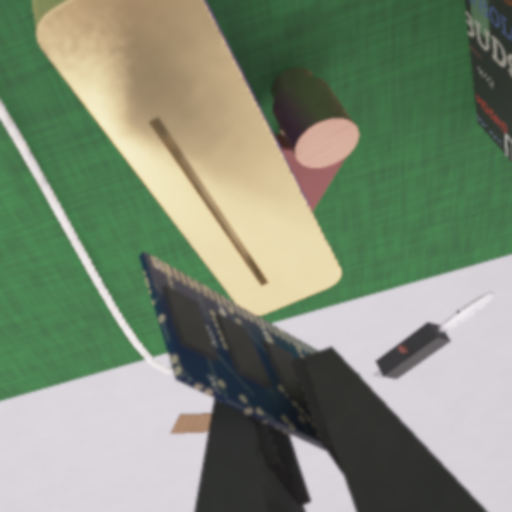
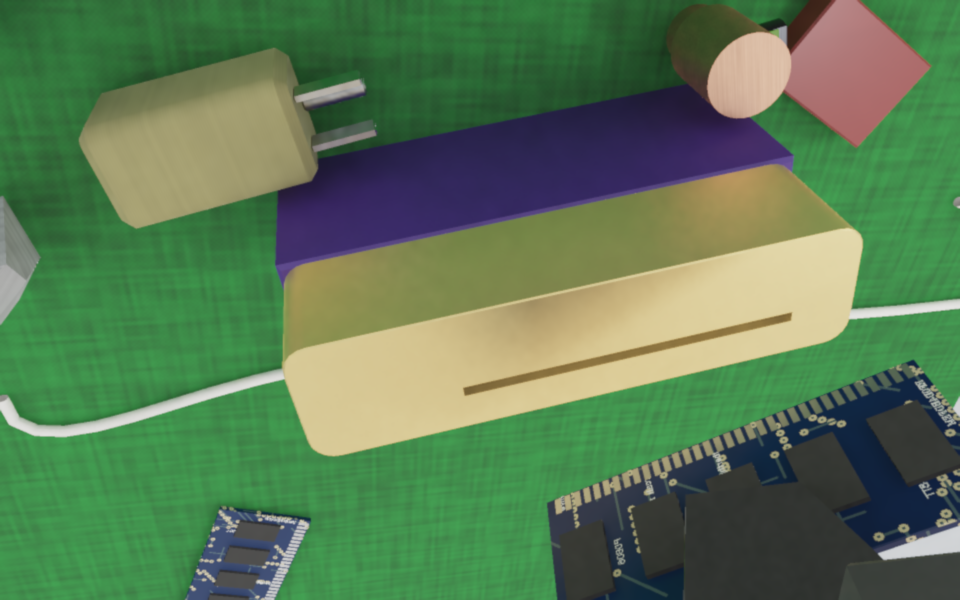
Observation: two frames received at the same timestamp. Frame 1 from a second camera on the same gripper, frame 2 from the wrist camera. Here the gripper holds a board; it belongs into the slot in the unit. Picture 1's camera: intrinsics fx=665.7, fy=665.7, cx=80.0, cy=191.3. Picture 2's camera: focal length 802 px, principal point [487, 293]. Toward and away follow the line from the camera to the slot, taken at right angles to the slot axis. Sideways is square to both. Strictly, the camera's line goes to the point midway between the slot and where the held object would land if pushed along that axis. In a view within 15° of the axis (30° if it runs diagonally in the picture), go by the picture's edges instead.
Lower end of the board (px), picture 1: [259, 319]
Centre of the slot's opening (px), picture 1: [217, 213]
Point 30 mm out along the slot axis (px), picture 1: [254, 315]
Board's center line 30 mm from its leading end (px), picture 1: [313, 433]
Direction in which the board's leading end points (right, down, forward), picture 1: [-0.11, -0.54, 0.83]
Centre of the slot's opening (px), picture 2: [630, 353]
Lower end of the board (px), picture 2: [721, 437]
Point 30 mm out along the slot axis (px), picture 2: [687, 459]
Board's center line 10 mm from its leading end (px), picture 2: [736, 476]
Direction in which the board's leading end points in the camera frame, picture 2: [-0.02, -0.52, 0.85]
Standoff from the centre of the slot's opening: 26.3 mm
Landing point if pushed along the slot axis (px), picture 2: [667, 347]
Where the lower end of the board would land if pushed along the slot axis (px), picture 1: [226, 232]

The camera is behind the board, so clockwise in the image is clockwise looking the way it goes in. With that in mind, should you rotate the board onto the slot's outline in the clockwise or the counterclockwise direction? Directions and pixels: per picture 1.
Rotate it in the clockwise direction.

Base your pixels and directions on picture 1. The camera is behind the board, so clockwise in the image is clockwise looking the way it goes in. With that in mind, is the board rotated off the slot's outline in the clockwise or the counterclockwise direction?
It's rotated off in the counterclockwise direction.

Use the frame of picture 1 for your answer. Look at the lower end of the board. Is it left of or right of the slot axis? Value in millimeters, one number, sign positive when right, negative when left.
0.6

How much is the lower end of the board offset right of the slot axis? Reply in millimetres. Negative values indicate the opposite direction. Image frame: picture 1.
0.6

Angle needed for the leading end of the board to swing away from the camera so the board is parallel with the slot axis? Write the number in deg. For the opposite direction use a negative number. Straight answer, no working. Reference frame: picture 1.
-10.3

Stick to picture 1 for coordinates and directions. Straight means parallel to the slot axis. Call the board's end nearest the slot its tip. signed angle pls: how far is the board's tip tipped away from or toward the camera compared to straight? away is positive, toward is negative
+10.3°

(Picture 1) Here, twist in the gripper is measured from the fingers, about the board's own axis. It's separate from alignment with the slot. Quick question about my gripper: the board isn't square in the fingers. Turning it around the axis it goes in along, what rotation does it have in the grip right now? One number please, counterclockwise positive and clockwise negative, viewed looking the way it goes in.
20.9°

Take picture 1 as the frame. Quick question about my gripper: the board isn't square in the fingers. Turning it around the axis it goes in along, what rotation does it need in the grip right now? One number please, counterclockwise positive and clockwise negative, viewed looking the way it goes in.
-20.9°

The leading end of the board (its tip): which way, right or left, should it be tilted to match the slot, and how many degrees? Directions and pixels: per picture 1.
Right, 3.9°

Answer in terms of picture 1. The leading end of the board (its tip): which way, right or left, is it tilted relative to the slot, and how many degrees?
Left, 3.9°

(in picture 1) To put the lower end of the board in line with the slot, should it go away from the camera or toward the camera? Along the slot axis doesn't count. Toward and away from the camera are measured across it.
Toward
